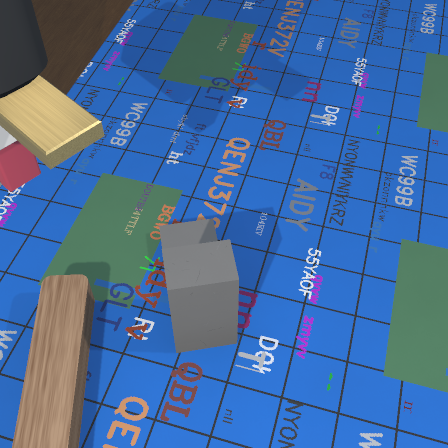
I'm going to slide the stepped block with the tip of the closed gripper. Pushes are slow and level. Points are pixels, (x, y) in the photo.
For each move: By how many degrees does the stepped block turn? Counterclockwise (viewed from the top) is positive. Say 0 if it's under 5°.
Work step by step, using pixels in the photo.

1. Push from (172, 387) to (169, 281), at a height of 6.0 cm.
Center of mass: (199, 288)
Looking along the push, its line passes 1.4 cm left of the center of mass.
Pushing on the left turns it clockwise.
Answer: -18
